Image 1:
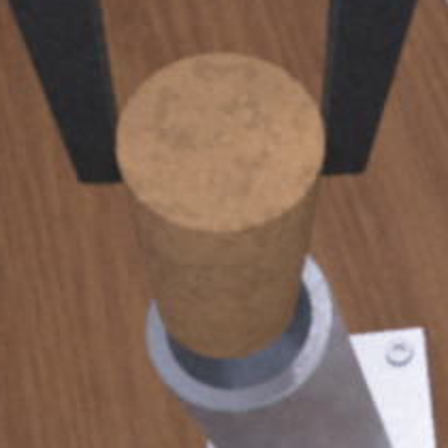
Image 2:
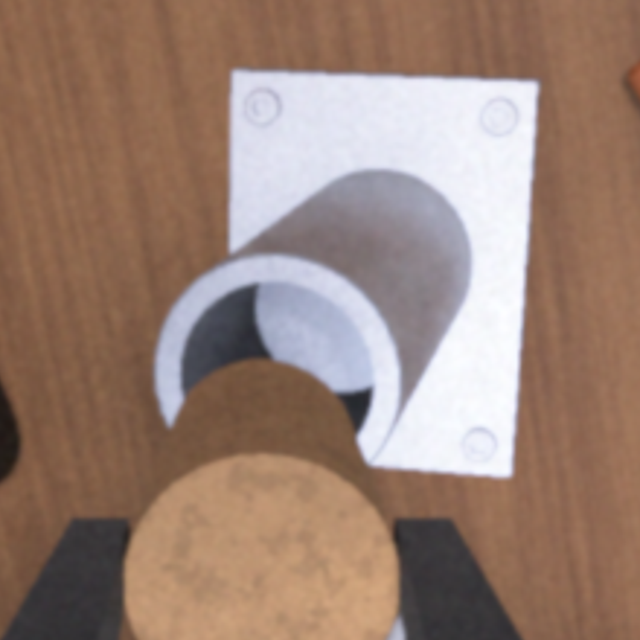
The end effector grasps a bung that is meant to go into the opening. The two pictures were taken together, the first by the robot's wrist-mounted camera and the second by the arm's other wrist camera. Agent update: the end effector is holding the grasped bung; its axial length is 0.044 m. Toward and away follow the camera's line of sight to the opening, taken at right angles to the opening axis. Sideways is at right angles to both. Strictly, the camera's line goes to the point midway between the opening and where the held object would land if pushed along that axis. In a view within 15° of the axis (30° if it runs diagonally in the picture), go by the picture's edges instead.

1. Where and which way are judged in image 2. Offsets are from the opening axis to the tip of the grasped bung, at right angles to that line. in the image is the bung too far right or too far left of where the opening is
too far right

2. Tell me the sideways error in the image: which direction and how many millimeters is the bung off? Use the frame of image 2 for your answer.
Right, 2 mm

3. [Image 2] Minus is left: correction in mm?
-2 mm

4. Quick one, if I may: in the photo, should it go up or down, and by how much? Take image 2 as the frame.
Up, 4 mm

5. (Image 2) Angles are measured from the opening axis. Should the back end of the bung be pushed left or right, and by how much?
Left, 12°
